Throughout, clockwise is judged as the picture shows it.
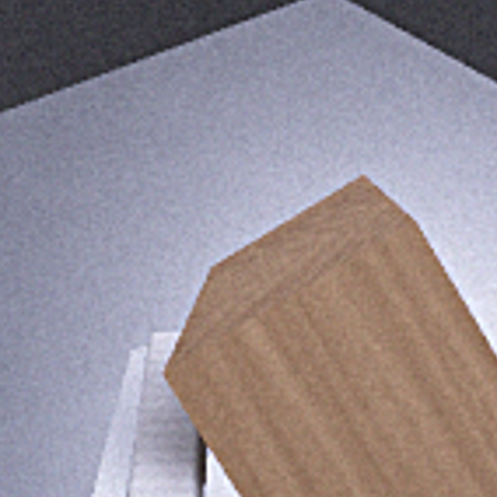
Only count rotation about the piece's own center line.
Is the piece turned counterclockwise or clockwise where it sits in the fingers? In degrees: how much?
Counterclockwise, 30°

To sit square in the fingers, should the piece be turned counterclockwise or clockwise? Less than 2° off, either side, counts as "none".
Clockwise
